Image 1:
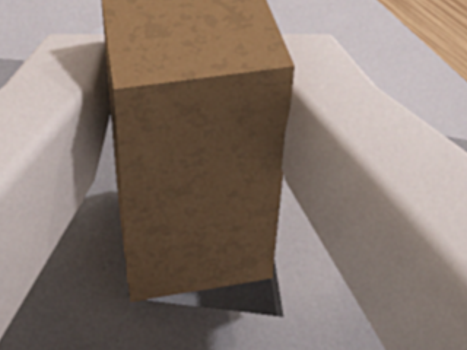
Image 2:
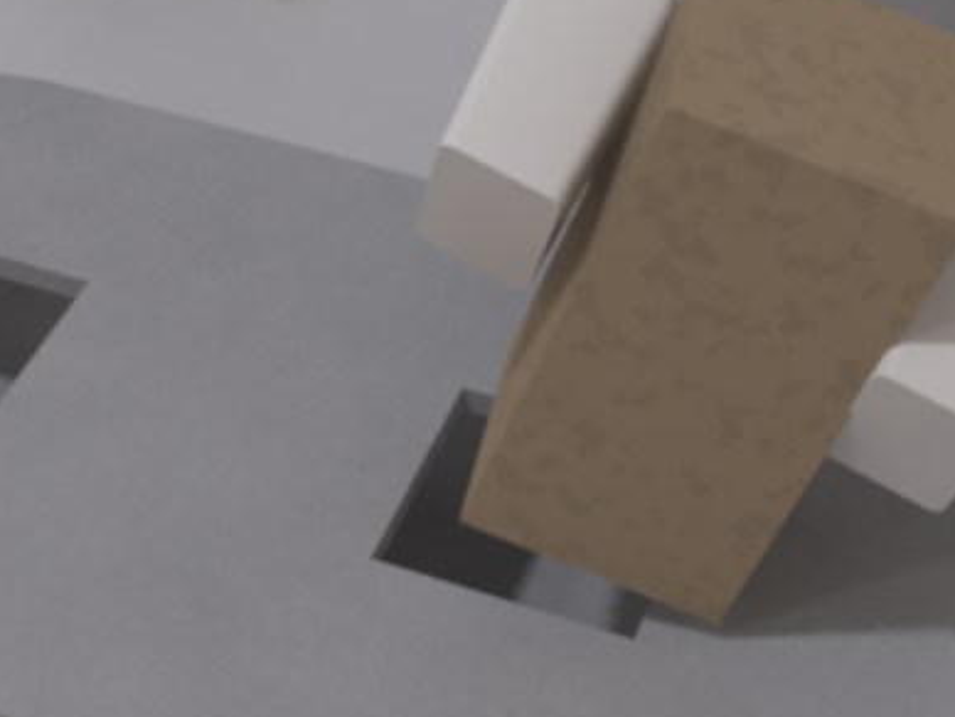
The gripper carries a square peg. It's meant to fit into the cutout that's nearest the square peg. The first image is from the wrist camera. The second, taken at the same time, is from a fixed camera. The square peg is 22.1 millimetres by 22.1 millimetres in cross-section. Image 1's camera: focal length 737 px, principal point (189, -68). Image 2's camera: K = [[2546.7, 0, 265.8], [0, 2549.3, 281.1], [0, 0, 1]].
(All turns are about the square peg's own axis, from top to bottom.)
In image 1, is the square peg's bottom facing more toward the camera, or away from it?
away
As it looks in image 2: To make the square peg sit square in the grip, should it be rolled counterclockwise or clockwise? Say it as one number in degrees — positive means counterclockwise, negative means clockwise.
-10
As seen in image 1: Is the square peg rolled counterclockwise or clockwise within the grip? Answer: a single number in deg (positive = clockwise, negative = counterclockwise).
-10
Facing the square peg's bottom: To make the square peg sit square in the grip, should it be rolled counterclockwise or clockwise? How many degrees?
counterclockwise, 10°
